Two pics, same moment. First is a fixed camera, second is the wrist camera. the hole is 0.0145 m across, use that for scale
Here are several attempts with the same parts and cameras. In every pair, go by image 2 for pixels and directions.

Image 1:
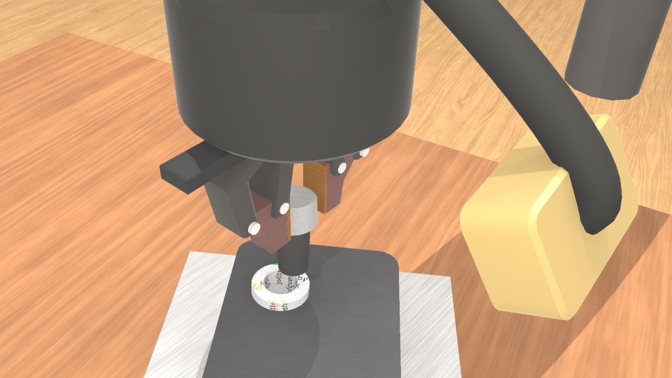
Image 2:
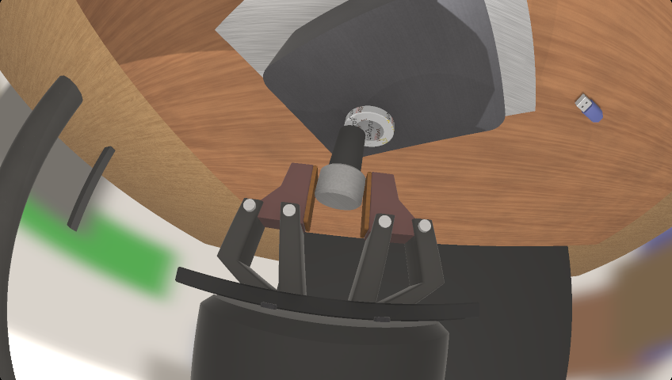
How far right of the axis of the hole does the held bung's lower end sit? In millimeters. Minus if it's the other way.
-7.6

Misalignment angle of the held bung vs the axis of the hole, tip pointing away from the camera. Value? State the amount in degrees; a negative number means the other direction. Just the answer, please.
-5

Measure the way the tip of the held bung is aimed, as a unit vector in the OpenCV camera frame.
[0.21, -0.90, 0.39]

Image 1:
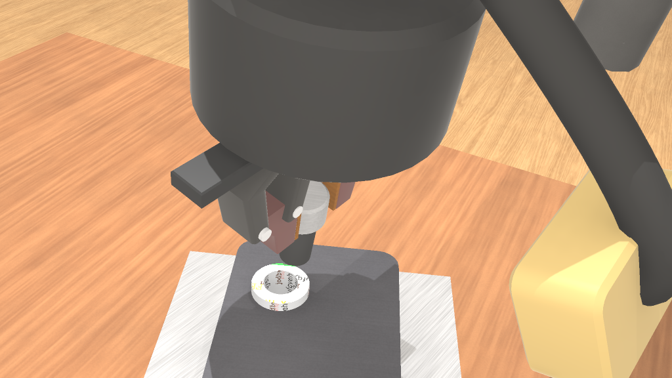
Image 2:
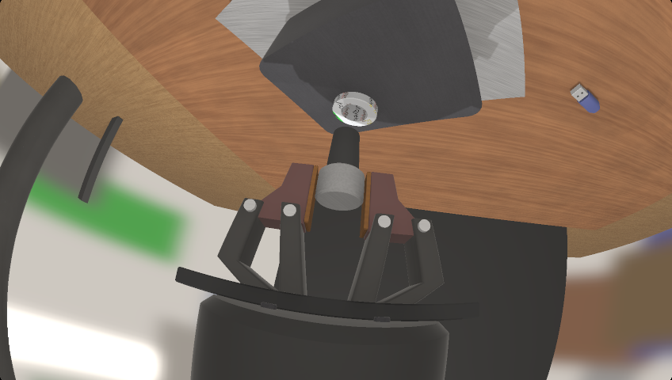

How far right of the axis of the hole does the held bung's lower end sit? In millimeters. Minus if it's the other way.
-1.3

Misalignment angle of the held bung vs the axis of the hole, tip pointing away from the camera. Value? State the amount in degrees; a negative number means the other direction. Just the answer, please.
9

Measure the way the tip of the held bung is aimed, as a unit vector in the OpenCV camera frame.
[0.11, -0.88, 0.46]
